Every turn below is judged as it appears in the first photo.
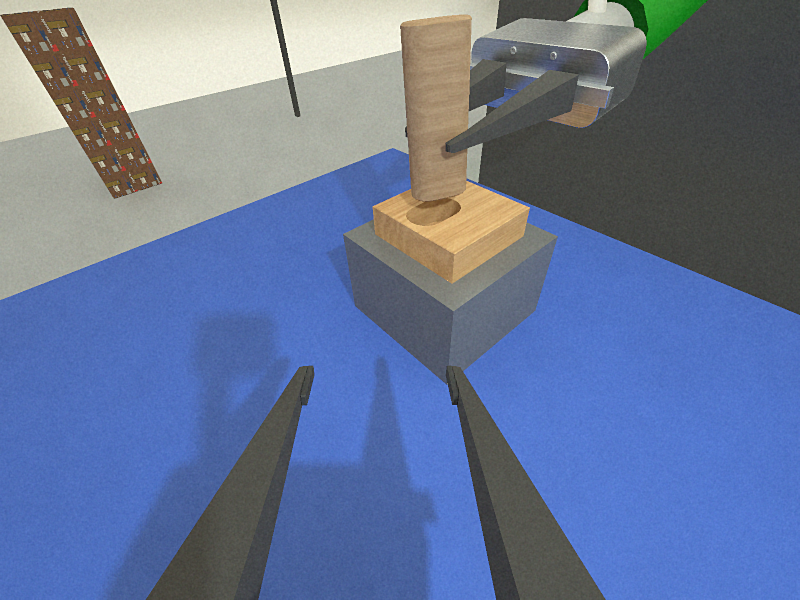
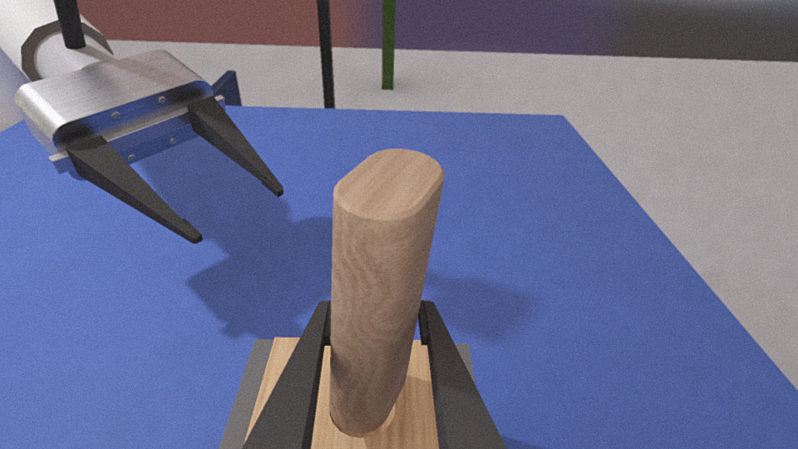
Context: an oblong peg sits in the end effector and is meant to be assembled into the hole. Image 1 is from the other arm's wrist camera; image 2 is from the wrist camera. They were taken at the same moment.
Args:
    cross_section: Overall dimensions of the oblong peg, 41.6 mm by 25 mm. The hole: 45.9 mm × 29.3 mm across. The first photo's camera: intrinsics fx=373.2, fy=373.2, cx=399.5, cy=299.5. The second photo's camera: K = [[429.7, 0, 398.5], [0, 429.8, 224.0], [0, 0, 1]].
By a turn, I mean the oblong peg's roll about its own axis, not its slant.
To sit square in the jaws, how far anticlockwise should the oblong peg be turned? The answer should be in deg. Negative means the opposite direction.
26
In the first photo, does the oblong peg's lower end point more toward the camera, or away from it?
Away
